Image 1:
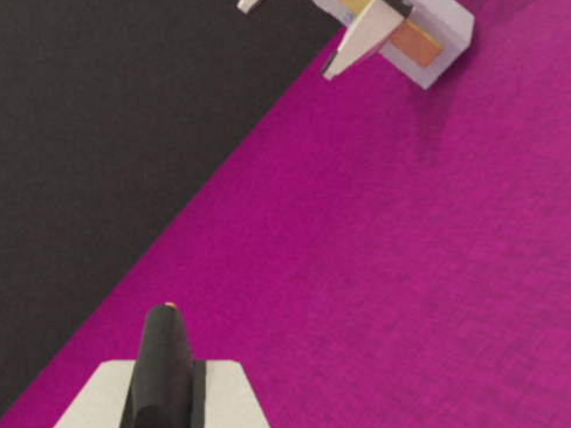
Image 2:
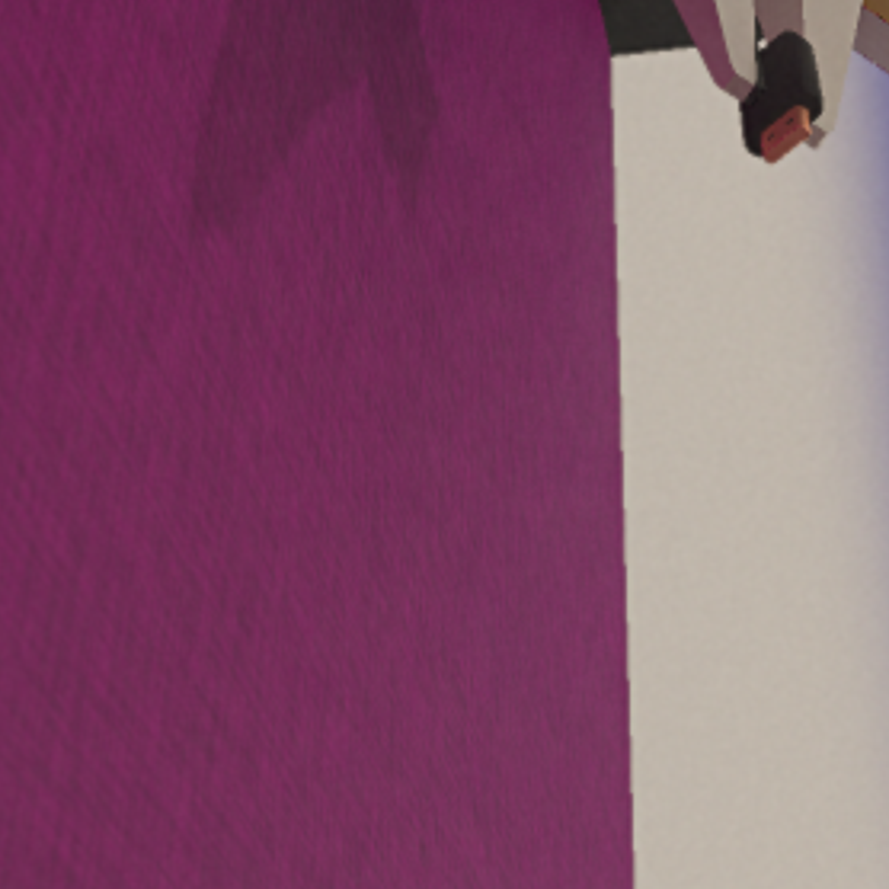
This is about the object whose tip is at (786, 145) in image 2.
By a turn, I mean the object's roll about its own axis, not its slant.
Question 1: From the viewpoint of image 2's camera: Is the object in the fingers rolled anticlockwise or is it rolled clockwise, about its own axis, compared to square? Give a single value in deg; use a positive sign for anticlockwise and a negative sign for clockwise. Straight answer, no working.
-14

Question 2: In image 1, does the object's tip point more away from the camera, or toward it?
away
